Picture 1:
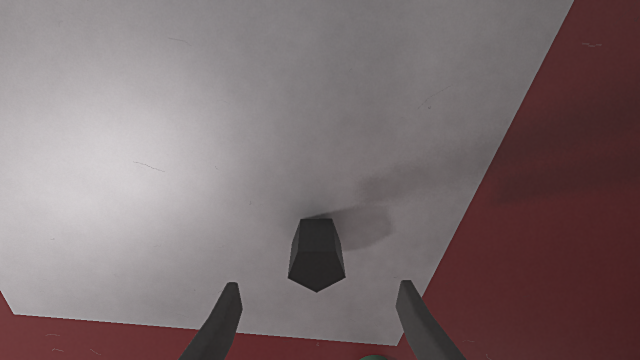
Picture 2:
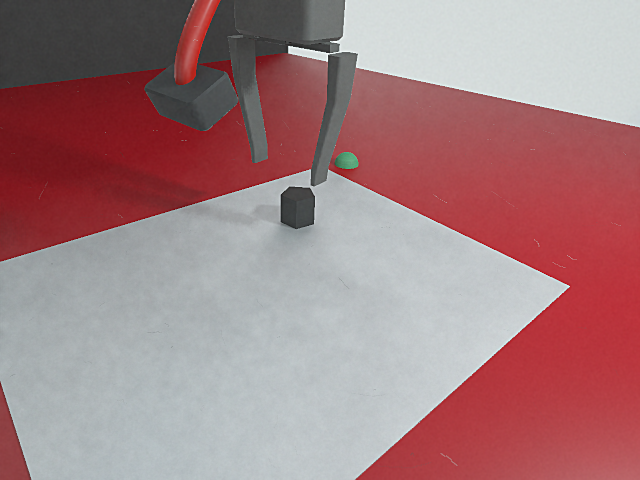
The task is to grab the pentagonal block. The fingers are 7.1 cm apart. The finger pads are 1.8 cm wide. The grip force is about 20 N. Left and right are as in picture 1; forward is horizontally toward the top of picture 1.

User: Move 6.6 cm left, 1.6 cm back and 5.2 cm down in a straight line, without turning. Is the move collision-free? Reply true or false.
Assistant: false
